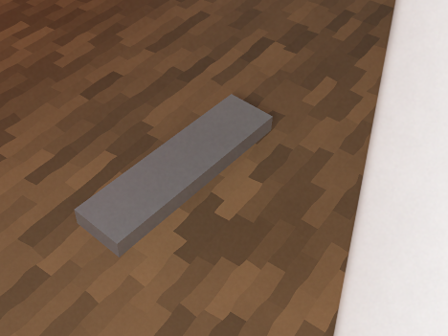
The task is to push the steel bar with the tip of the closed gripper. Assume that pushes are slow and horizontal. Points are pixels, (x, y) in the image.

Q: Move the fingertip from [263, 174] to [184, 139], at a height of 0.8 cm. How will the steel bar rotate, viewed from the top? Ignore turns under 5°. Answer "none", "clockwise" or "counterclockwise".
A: counterclockwise
